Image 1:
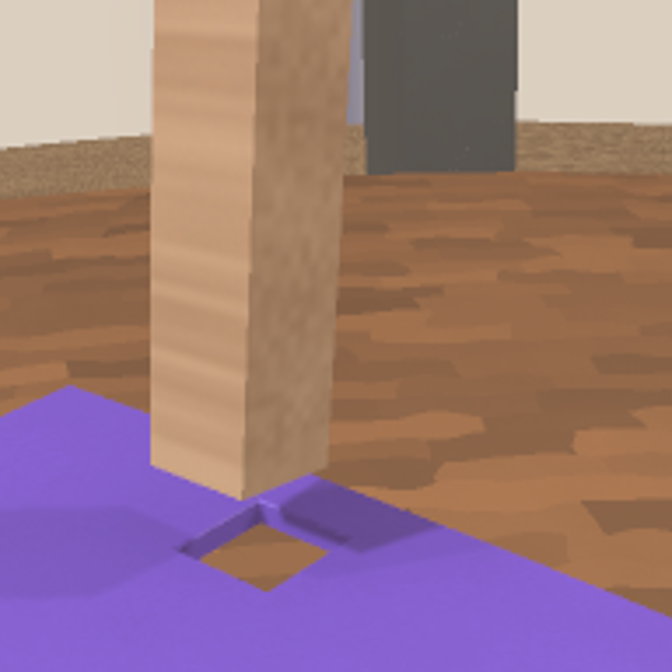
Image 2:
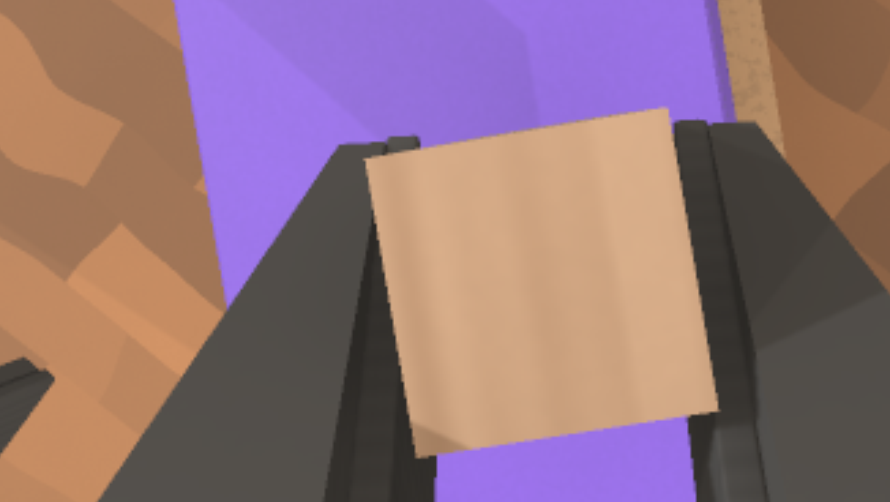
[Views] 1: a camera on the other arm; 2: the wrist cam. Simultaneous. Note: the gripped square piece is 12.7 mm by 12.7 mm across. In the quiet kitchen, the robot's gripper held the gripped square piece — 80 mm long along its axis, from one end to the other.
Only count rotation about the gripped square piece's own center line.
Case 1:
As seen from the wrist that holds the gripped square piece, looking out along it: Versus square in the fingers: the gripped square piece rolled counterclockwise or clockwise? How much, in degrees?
counterclockwise, 6°
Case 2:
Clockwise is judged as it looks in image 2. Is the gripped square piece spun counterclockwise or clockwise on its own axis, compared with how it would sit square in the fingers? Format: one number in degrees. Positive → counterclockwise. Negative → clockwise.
6
